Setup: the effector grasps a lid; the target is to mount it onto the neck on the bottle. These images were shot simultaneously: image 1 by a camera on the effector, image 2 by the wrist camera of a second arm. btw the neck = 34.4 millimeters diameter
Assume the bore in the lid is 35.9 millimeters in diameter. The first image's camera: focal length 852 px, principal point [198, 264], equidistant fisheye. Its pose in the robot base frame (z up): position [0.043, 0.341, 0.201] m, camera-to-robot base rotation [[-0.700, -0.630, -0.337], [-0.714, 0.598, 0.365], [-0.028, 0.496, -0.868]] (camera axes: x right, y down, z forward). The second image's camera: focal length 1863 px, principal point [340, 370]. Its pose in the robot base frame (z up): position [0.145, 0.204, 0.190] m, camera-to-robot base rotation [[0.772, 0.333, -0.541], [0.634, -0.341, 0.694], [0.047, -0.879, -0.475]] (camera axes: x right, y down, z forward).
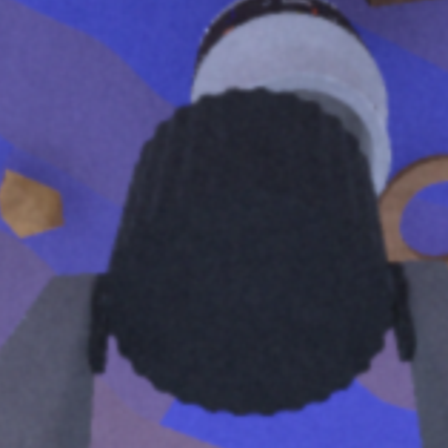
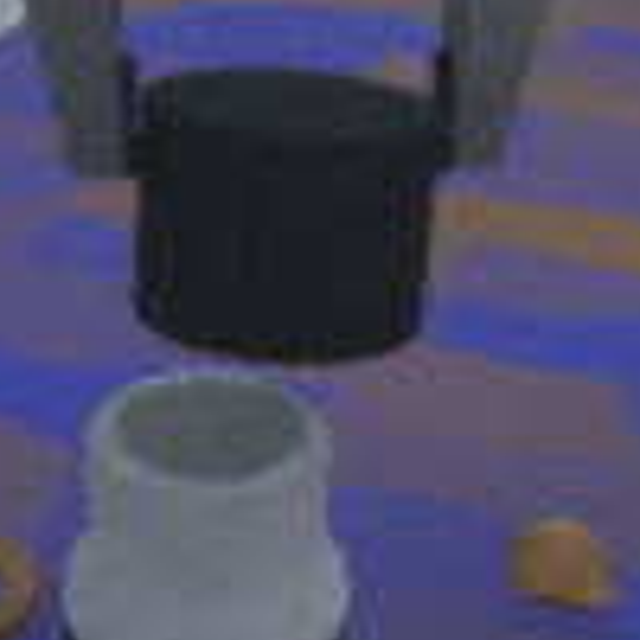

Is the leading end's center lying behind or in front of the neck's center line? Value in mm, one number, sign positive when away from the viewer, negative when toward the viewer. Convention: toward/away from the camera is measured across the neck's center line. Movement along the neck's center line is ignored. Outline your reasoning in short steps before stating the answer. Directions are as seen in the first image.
The first image: leading end at [252, 197], neck at [299, 162]
The second image: leading end at [278, 313], neck at [208, 426]
Let g be the gap along the axis, d the offset away from the first image's camera, and s the offset to the right in the first image
s ≈ -8.8 mm
In the first image it looks 4.1 mm out along the axis: 0.4 g + 0.92 d + 0.06 s = 4.1
In the second image it looks 15.6 mm out along the axis: 0.86 g + 0.49 d - 0.11 s = 15.6
Solving: g = 18.8 mm, d = -3.1 mm
So: -3.1
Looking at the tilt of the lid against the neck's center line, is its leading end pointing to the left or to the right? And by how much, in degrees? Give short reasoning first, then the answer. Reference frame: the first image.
Leading end at [252, 197]
20 mm back along its center line: [249, 271]
If it were straight, that would be at [256, 257]
The difference has a component of 9.0 px to the left
At about 6.95 px/mm, that's 9.0 / 6.95 = 1.3 mm
Its tail end leans asin(1.3 / 20) = 4° that way, so its leading end points to the right
So: right, 4°
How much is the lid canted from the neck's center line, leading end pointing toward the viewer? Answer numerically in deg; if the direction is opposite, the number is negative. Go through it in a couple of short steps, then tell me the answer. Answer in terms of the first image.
If it were straight, the lid would be seen about 25° from end-on
It's seen about 32° from end-on
Its tail end leans 32 - 25 = 7° away from the viewer, so its leading end points toward the viewer
So: 7
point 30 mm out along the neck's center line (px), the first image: [314, 239]
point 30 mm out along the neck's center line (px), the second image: [211, 233]
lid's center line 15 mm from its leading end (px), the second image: [285, 208]
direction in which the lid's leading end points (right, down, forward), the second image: [-0.08, 0.93, 0.36]
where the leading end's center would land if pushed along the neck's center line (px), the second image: [274, 430]
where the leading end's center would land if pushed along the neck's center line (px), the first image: [249, 154]
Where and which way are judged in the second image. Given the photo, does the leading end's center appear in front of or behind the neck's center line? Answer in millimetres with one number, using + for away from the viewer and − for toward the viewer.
-0.8
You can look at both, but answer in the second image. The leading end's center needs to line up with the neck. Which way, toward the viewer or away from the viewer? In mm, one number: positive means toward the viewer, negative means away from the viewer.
-0.8
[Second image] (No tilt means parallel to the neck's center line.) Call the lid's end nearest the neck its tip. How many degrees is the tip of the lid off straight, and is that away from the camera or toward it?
7°, toward the camera
